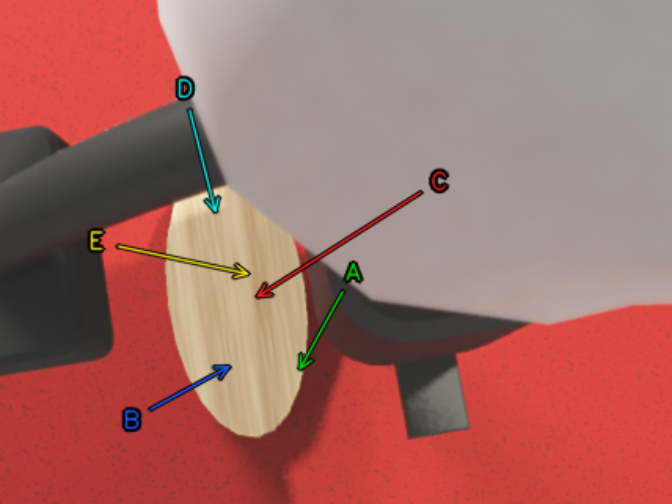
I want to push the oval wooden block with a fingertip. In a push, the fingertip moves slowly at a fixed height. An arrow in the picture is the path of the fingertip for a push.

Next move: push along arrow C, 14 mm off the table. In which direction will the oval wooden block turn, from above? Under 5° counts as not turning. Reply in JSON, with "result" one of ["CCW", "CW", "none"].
{"result": "none"}
